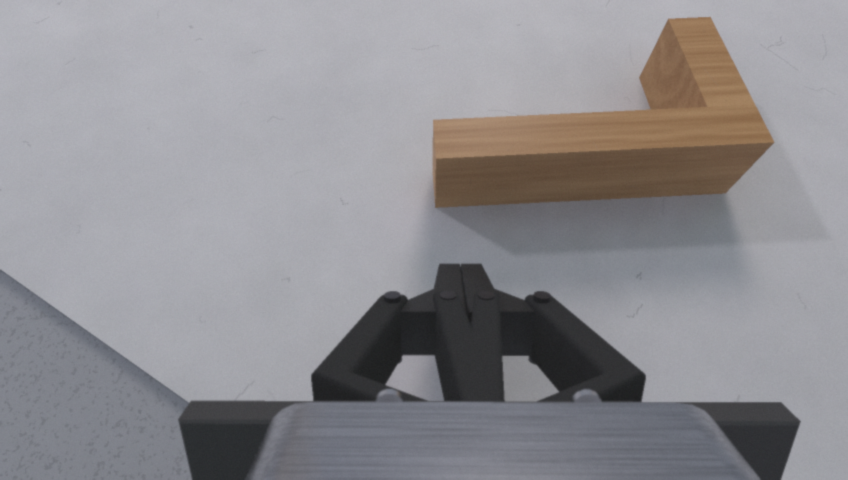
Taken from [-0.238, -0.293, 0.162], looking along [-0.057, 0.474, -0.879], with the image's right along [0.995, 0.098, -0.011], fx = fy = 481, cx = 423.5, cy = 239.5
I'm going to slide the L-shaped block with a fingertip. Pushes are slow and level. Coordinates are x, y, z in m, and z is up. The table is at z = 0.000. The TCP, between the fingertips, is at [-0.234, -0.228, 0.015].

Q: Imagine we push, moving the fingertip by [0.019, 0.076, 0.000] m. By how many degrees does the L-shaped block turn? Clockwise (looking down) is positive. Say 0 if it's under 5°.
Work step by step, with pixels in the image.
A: The push goes from [459, 282] to [518, 113].
In the image, it goes mostly up.
The center of mass is at [619, 137].
The push's line passes left of the center of mass.
Pushing up, left of the center of mass, turns it clockwise.
Answer: 30
